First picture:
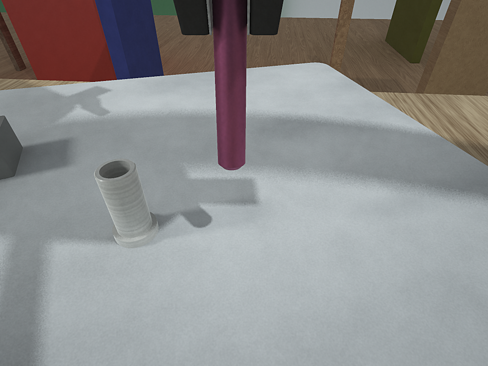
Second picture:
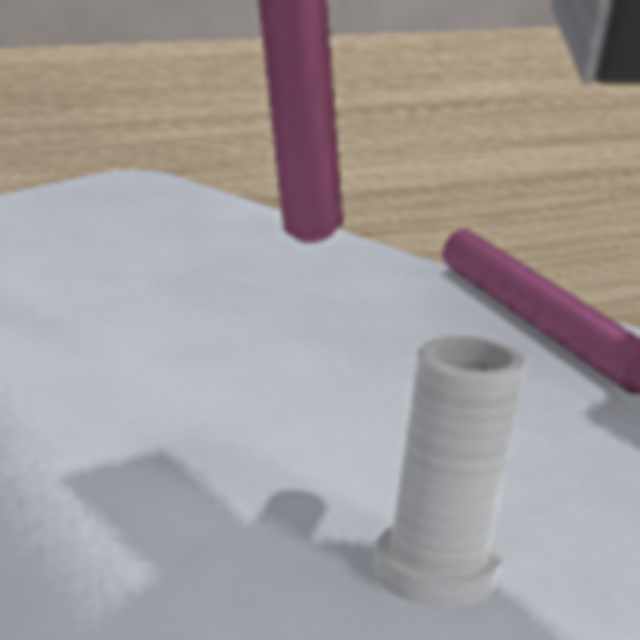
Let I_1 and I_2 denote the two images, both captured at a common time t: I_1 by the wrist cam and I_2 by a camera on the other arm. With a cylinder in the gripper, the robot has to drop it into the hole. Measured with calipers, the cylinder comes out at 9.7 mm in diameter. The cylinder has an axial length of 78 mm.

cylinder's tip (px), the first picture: (231, 166)
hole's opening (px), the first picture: (115, 169)
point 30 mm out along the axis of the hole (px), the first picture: (86, 89)
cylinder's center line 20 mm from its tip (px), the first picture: (231, 110)
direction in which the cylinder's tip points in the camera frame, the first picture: [-0.01, 0.89, 0.46]
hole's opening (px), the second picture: (472, 354)
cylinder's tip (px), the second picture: (314, 234)
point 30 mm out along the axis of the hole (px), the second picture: (514, 112)
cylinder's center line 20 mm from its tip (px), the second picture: (301, 100)
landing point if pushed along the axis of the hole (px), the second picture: (312, 254)
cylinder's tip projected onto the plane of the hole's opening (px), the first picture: (231, 173)
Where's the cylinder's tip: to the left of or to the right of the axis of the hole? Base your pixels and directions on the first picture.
right
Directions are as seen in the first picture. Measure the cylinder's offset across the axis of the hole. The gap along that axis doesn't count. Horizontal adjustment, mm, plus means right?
-40.7 mm
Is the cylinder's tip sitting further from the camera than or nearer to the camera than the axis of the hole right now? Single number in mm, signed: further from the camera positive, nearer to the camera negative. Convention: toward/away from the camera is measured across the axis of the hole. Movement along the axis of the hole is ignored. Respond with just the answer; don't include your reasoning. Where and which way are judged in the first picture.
-15.4
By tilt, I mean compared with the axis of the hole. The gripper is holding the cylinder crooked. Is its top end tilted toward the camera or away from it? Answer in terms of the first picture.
away
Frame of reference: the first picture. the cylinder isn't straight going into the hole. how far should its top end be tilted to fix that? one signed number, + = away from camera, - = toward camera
-11°
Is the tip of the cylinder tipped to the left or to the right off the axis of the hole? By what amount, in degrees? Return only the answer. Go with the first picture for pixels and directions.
4° left
